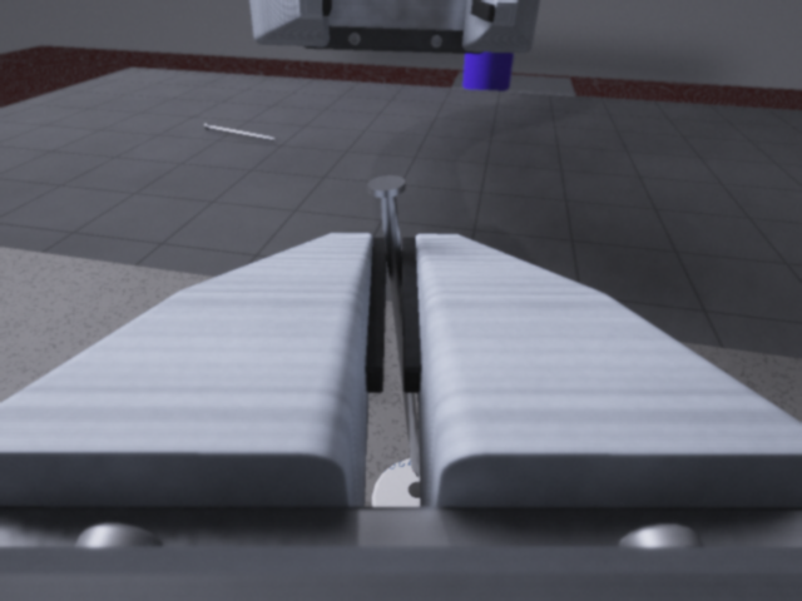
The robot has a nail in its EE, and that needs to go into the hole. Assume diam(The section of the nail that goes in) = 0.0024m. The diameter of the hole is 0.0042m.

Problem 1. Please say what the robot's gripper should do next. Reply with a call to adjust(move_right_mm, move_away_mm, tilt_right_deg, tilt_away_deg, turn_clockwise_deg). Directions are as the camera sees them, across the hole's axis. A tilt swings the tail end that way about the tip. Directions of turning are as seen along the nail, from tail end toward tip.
adjust(0.1, -0.9, 6, 1, 0)

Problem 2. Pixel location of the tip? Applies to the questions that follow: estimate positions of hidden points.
(417, 476)

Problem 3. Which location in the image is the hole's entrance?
(417, 489)

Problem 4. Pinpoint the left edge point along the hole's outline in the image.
(407, 489)

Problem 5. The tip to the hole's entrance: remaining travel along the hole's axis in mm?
3.5 mm

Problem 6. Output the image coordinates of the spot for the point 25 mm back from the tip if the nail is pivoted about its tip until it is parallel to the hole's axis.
(422, 397)

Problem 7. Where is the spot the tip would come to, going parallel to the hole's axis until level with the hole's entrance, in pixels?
(417, 486)
